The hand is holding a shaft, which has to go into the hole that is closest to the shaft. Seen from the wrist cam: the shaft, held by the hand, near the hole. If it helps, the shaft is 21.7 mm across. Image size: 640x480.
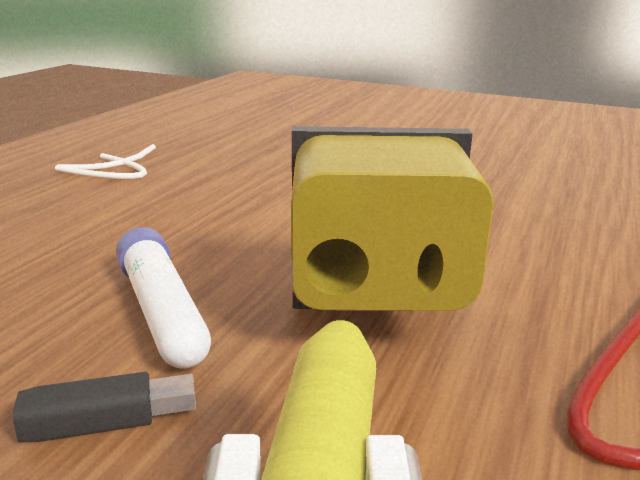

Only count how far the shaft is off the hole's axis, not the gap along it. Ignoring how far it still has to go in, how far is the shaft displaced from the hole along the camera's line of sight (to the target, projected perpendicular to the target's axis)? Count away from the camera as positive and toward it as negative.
-1.4 mm

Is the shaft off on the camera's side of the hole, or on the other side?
the camera's side

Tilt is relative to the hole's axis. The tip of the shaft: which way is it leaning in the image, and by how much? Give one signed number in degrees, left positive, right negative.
-8°

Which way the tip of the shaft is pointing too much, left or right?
It points too much to the right.

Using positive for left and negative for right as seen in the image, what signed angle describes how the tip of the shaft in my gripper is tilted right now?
-8°
